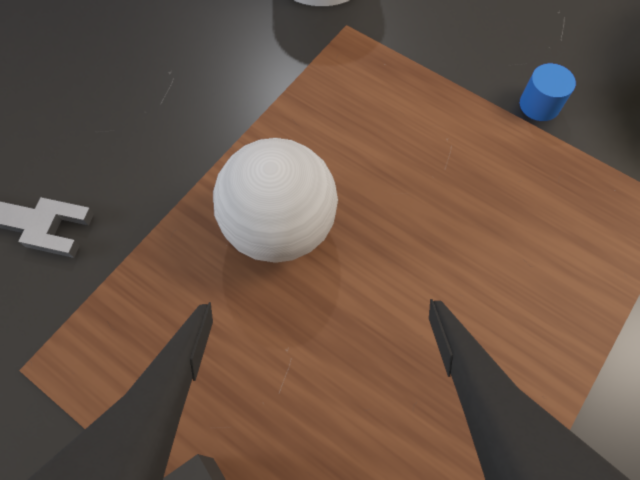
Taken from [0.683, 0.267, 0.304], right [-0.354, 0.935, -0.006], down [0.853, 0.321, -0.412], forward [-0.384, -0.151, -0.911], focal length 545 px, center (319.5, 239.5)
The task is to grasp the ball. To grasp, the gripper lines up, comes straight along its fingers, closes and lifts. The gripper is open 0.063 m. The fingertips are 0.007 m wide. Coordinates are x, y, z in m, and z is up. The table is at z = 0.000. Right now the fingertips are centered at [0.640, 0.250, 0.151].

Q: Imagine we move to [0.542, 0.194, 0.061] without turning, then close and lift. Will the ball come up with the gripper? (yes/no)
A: no

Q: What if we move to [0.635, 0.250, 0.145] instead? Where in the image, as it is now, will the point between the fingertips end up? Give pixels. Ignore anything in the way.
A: [326, 300]

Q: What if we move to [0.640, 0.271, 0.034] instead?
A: [362, 397]
